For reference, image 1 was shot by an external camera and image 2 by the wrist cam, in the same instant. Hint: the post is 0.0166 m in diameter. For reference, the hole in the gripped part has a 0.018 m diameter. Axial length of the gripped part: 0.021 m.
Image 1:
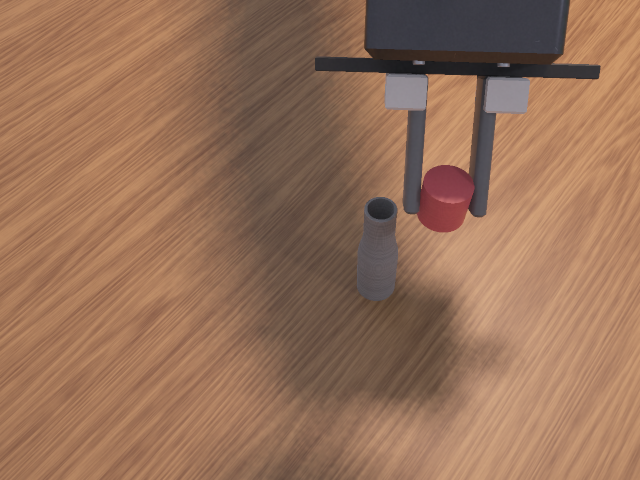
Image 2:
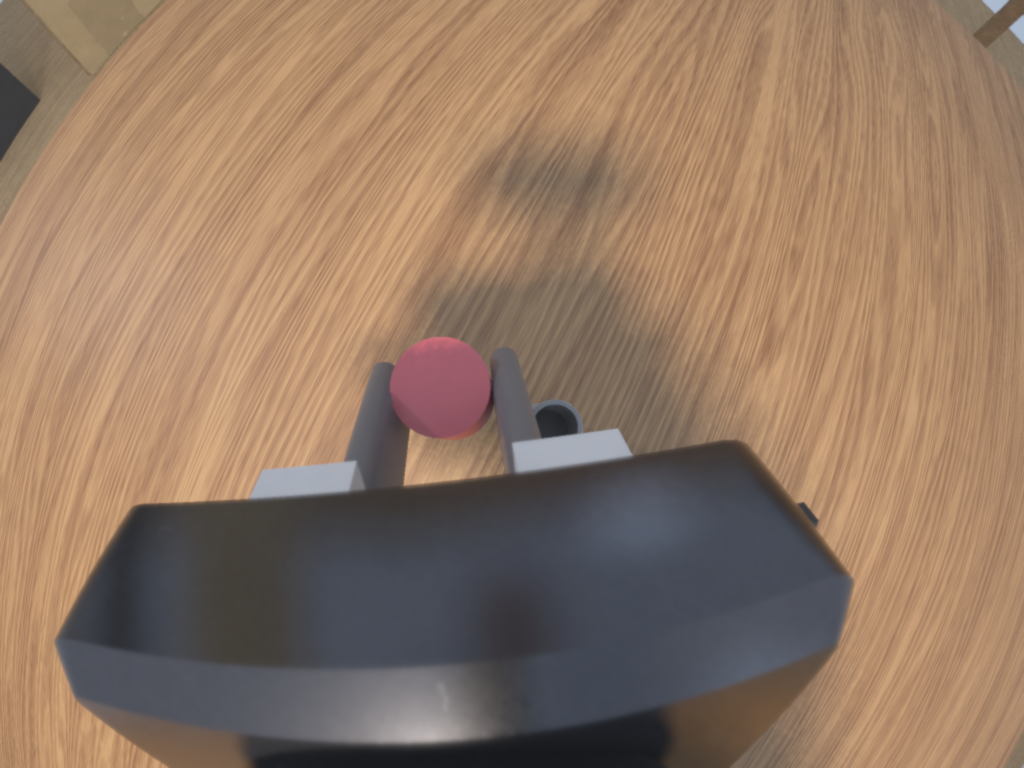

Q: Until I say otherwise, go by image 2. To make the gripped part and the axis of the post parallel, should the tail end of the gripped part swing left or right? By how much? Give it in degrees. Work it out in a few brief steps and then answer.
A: Leading end at (452, 397)
20 mm back along its center line: (440, 387)
If it were straight, that would be at (445, 387)
The difference has a component of 5.0 px left
At about 4.42 px/mm, that's 5.0 / 4.42 = 1.1 mm
Its tail end leans asin(1.1 / 20) = 3° that way, so its leading end points right
Final answer: right, 3°
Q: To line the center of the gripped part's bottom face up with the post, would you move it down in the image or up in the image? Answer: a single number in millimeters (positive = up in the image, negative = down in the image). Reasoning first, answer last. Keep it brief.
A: Leading end at (452, 397), post at (555, 427)
Gap along the axis ≈ 11.6 mm
Pushed straight on, it lands at (455, 401)
Its miss has a component of 25.2 px up in the image
Scale that way ≈ 3.45 px/mm
Offset = 25.2 / 3.45 = 7.3 mm
Final answer: -7.3
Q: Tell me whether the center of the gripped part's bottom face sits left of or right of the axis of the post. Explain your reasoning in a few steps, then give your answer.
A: Leading end at (452, 397), post at (555, 427)
Gap along the axis ≈ 11.6 mm
Pushed straight on, it lands at (455, 401)
Its miss has a component of 100.4 px left
Scale that way ≈ 3.46 px/mm
Offset = 100.4 / 3.46 = 29.0 mm
Final answer: left
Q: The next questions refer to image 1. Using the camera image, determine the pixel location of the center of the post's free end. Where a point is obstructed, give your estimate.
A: (380, 208)
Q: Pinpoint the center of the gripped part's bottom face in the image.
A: (440, 213)
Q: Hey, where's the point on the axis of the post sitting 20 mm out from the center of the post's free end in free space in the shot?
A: (382, 182)
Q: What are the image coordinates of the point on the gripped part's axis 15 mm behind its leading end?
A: (446, 193)
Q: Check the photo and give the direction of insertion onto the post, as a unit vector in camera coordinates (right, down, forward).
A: [0.02, 0.60, 0.80]
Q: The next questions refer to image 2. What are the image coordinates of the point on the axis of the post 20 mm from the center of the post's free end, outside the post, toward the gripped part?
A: (566, 423)
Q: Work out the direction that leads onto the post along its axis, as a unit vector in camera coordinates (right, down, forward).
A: [-0.05, 0.13, 0.99]
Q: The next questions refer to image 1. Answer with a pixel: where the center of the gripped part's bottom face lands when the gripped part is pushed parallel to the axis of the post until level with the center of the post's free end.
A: (437, 228)
